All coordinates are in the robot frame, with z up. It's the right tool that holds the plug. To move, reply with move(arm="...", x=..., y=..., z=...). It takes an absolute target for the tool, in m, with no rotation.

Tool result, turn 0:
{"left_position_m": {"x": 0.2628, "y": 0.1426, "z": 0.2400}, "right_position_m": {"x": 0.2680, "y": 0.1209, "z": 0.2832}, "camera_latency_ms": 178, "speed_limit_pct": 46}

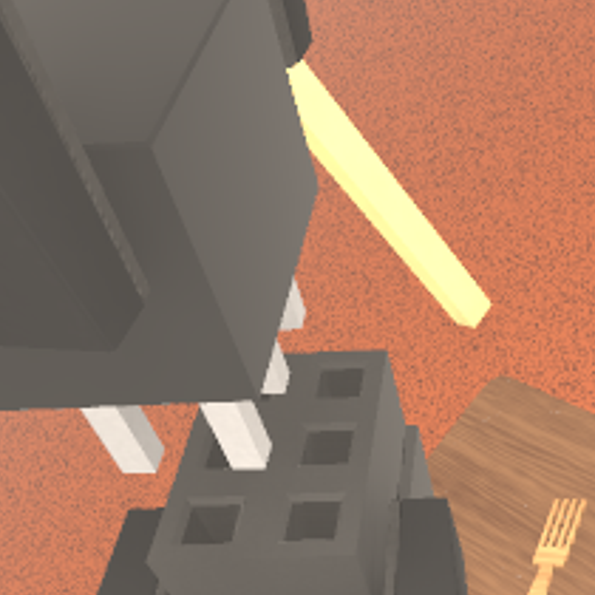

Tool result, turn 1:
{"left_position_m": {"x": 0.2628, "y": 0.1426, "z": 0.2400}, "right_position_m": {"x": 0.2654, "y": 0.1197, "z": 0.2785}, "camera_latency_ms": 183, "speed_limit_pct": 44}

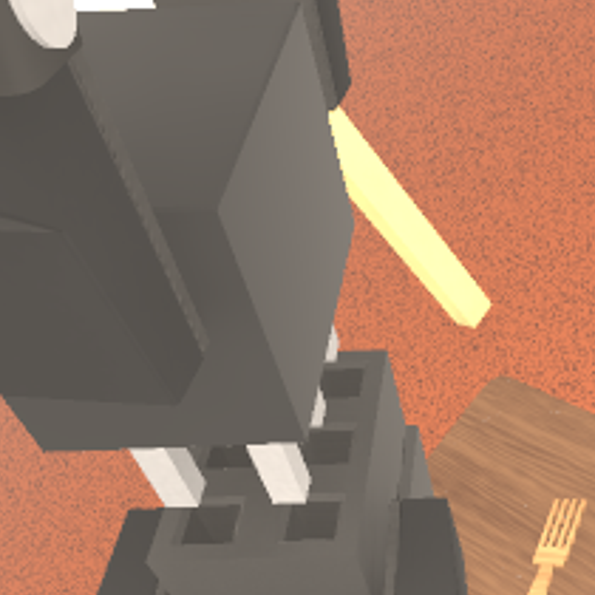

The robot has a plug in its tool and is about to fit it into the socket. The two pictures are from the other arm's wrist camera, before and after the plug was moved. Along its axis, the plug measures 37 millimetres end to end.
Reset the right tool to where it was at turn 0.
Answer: move(arm="right", x=0.2680, y=0.1209, z=0.2832)
